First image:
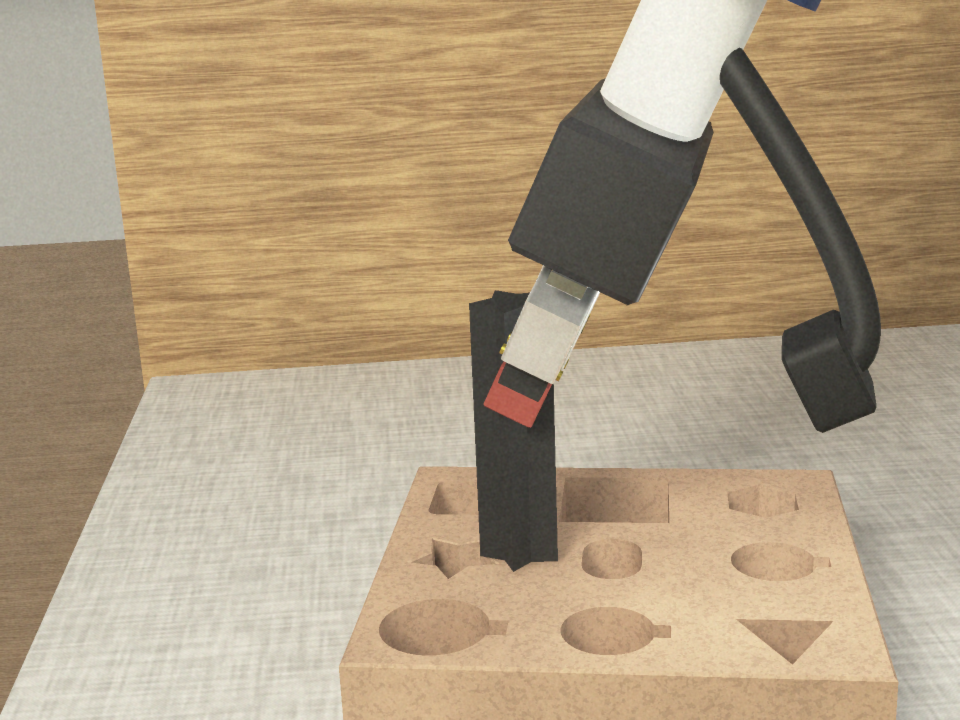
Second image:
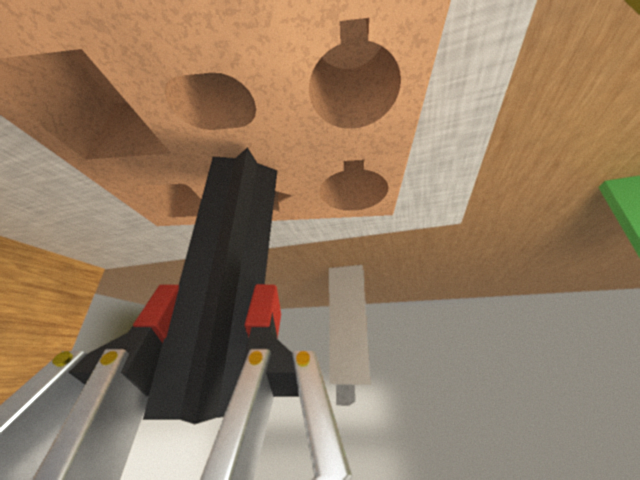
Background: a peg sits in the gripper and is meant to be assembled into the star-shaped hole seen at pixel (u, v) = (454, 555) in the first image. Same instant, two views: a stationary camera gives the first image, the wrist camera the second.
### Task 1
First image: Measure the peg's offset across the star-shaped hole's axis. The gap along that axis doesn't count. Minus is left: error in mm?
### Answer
30.1 mm
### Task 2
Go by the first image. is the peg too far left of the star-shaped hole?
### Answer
no
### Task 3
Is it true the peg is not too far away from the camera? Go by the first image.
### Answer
Yes
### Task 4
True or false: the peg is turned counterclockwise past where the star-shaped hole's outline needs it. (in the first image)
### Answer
False
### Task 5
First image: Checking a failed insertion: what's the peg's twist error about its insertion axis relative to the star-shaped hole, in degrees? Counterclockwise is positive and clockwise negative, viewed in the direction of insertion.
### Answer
-6°
